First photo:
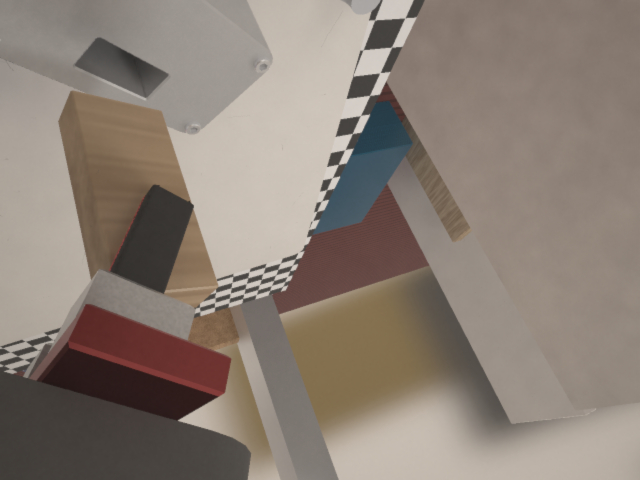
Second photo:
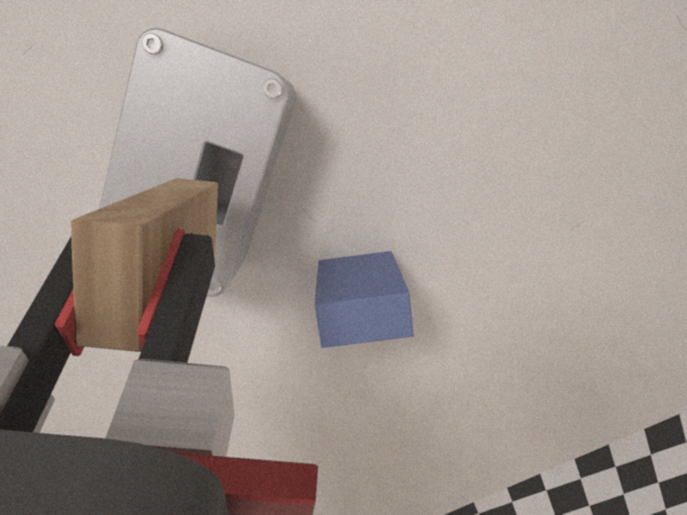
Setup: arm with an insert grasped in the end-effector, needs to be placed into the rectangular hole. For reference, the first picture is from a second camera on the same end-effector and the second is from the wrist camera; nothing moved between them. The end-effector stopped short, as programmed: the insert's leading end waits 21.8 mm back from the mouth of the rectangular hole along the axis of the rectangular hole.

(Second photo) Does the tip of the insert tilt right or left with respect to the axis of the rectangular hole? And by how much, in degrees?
1 degree right
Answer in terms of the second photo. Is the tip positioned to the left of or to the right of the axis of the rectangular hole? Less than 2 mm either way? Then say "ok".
ok
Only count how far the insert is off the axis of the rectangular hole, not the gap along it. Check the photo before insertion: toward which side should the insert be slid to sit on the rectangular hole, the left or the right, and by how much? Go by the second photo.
The right, 1.4 mm
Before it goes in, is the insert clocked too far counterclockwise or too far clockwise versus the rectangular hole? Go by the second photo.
counterclockwise
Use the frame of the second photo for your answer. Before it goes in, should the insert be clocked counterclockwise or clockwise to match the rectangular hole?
clockwise
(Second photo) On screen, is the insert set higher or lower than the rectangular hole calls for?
lower
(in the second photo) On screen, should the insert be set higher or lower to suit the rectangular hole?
higher
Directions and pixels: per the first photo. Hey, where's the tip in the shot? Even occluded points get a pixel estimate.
(112, 115)
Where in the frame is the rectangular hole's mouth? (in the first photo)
(124, 71)
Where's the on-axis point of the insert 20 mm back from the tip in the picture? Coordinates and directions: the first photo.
(126, 168)
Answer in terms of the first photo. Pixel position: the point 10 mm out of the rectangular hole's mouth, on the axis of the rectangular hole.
(131, 94)
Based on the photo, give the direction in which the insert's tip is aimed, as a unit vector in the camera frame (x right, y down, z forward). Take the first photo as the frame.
[-0.37, -0.86, 0.36]
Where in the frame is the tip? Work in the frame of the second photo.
(195, 221)
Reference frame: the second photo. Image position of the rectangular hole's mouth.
(214, 185)
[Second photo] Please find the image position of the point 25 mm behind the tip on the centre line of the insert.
(169, 241)
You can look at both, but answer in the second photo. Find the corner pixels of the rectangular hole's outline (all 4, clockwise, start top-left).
(205, 141), (243, 155), (222, 226), (185, 213)
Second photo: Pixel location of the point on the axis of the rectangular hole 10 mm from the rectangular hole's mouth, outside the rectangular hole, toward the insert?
(207, 189)
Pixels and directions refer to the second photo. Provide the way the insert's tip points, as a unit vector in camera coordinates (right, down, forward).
[-0.01, -0.28, 0.96]
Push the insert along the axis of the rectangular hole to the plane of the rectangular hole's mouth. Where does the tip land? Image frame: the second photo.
(211, 208)
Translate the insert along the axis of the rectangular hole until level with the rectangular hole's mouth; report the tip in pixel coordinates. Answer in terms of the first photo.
(98, 63)
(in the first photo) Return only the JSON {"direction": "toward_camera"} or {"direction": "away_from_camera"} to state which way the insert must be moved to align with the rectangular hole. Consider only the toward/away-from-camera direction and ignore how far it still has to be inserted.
{"direction": "away_from_camera"}
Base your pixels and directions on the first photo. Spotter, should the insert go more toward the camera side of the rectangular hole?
No
